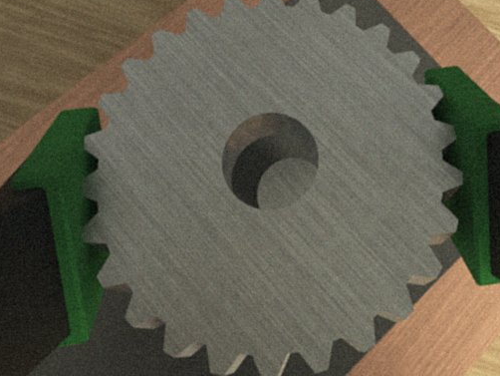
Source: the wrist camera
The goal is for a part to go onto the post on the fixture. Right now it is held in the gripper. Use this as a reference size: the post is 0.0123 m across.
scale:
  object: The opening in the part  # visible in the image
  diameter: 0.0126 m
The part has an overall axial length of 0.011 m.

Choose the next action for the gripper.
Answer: Tilt the part's back end 3° right and 6° down in the image, pivoting on its bottom. Shift the part 3 mm right and 1 mm down in the image. Then slide it straight on.
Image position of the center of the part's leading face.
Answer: (275, 177)
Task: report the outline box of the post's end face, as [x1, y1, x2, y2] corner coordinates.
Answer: [257, 158, 327, 231]
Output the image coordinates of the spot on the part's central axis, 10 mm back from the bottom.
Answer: (270, 161)
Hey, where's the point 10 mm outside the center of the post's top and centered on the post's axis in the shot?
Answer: (294, 189)
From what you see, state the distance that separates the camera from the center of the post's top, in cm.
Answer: 12.2 cm
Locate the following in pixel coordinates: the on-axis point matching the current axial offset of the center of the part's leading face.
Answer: (296, 182)
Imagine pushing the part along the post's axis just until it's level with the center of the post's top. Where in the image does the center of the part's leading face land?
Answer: (275, 190)
